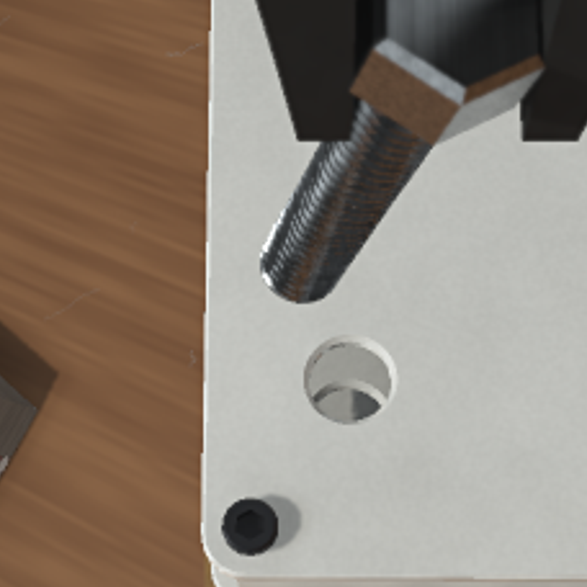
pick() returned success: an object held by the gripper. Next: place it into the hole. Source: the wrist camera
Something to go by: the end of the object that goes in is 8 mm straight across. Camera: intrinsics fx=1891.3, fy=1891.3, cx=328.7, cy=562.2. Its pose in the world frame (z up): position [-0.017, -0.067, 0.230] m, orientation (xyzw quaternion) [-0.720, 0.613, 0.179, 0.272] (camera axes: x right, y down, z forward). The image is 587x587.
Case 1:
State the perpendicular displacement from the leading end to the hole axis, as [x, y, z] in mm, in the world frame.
[1.0, -4.1, -3.1]
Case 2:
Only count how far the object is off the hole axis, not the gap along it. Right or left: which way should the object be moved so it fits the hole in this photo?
right
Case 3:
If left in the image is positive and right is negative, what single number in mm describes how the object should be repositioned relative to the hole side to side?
-5 mm
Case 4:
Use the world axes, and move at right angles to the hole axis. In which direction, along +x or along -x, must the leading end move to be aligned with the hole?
+x
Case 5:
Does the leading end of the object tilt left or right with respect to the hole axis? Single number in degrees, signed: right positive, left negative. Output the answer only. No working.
-13.8
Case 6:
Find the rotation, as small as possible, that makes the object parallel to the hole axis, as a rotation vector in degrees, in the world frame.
[-13, -3, 0]
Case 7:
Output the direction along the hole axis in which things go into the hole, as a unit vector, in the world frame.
[-0.13, 0.58, -0.81]
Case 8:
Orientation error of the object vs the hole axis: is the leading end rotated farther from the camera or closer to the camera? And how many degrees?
0.1° closer
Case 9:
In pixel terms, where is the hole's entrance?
(350, 379)
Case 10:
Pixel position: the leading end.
(299, 266)
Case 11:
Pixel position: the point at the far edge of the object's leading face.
(299, 228)
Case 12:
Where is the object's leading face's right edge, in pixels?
(338, 269)
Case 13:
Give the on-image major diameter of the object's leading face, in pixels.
81
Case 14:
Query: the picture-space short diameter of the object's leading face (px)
74
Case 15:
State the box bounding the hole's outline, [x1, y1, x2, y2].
[309, 340, 391, 419]
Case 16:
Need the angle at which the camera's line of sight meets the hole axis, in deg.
17.7
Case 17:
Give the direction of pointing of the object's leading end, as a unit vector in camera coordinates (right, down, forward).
[-0.24, 0.21, 0.95]
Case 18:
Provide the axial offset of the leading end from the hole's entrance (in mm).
35
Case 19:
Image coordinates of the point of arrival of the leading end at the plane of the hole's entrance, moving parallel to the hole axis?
(304, 379)
